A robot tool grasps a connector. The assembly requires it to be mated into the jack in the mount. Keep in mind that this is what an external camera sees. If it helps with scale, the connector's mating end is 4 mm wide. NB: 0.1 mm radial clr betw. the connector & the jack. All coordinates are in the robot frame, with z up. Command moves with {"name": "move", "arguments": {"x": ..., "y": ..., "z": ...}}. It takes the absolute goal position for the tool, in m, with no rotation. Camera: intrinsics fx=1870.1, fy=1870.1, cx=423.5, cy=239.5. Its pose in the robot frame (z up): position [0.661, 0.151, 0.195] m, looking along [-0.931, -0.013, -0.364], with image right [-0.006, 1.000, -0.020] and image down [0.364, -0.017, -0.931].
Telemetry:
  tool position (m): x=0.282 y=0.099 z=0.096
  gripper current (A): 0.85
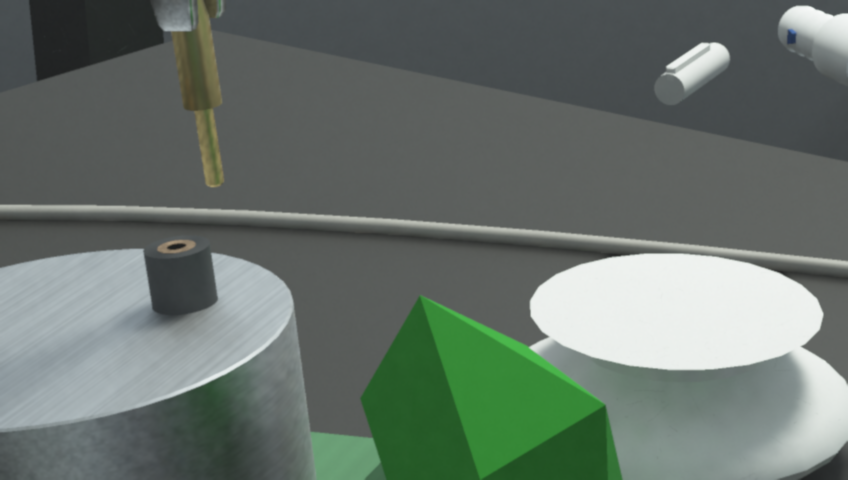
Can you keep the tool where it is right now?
{"name": "move", "arguments": {"x": 0.282, "y": 0.099, "z": 0.096}}
